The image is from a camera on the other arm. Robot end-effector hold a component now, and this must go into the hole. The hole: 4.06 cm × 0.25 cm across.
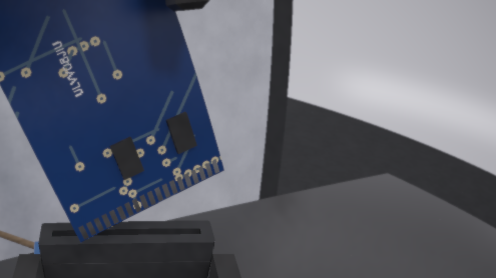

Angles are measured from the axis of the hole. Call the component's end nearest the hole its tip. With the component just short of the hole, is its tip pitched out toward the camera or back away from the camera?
Out toward the camera
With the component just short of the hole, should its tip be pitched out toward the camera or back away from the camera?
Back away from the camera
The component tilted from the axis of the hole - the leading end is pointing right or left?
right
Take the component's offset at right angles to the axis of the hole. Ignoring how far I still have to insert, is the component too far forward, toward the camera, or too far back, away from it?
It's too far forward.
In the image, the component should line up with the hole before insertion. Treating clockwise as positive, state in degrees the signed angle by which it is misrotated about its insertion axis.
-19°
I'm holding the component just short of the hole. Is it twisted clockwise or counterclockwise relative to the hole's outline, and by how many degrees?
Counterclockwise, 19 degrees.
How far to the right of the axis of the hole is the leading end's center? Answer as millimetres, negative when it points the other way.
+6.6
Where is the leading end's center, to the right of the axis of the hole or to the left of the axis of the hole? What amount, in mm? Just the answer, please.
6.6 mm right
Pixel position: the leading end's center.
(153, 203)
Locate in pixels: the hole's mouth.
(126, 231)
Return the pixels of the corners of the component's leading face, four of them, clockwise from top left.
(79, 239), (221, 168), (224, 171), (81, 242)
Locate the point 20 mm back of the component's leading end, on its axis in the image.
(125, 130)
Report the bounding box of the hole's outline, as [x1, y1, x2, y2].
[51, 228, 201, 236]
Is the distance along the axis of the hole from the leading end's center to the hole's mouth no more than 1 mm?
no
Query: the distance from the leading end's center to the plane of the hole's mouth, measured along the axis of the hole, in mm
13.5
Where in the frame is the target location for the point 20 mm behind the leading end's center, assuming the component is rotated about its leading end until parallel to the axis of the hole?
(157, 129)
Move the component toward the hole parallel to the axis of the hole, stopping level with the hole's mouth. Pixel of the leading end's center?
(151, 245)
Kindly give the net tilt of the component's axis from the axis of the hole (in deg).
21
